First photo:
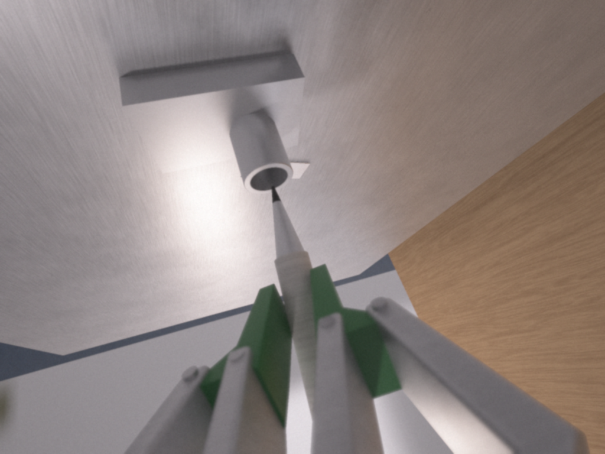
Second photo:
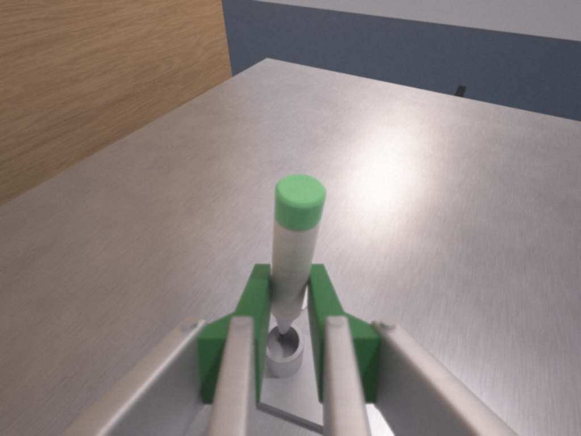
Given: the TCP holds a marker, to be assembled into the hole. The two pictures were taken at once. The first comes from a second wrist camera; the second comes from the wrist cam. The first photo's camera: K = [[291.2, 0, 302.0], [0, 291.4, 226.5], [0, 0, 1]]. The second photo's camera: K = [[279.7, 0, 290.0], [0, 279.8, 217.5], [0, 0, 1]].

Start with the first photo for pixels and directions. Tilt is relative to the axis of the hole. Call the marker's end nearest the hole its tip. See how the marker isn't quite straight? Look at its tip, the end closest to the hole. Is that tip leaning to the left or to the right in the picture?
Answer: Right
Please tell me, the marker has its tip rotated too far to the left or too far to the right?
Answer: Too far to the right.
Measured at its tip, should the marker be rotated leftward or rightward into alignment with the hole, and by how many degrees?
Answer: Leftward, 3.6°
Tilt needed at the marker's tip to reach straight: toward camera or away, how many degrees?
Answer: Away, 2.3°
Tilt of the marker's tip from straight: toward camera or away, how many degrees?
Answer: Toward, 2.3°
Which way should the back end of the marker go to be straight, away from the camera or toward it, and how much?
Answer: Toward the camera, 2.3 degrees.
